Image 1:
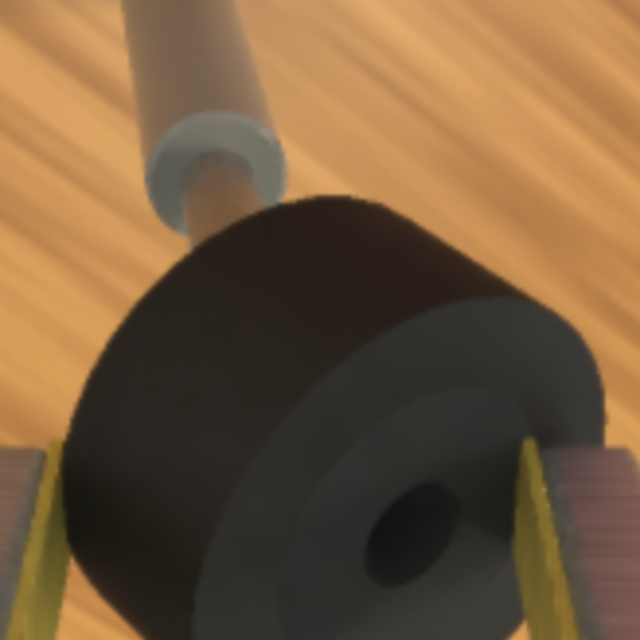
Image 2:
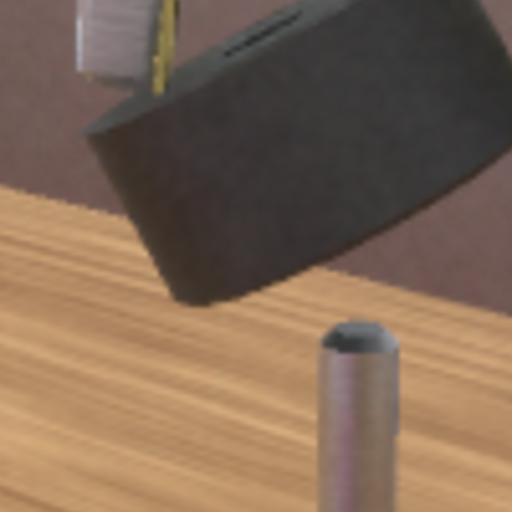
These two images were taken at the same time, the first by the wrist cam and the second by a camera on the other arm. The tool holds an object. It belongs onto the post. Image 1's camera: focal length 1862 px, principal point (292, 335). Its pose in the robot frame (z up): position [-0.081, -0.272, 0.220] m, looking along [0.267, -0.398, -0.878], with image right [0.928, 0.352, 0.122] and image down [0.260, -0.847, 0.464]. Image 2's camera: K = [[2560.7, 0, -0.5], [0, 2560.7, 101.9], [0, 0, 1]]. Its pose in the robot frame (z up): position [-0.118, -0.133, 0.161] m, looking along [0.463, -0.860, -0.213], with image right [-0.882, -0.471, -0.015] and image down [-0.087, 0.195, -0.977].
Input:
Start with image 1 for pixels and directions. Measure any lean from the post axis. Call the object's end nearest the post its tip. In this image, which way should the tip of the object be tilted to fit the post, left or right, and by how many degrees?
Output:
Right, 28 degrees

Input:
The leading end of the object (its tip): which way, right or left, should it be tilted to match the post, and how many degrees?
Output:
Right, 28°

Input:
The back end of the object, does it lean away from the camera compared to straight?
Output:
Yes

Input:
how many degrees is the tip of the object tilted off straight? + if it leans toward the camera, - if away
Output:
+11°

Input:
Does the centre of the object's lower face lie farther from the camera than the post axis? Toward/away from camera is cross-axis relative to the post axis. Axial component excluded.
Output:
Yes

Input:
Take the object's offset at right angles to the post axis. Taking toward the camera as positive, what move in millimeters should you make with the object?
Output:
3.1 mm
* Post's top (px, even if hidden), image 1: (247, 314)
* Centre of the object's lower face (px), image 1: (264, 413)
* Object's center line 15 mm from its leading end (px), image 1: (395, 520)
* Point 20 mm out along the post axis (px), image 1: (277, 453)
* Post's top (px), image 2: (359, 328)
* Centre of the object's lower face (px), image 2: (357, 210)
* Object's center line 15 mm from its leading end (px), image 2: (272, 53)
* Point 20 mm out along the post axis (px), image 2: (363, 94)
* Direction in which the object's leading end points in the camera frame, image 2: [0.48, 0.87, 0.05]
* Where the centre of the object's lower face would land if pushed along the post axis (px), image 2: (356, 317)
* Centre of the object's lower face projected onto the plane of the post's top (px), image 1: (250, 351)

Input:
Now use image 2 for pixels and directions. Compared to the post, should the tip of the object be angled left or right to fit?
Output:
Left.

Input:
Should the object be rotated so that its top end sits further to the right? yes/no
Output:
yes
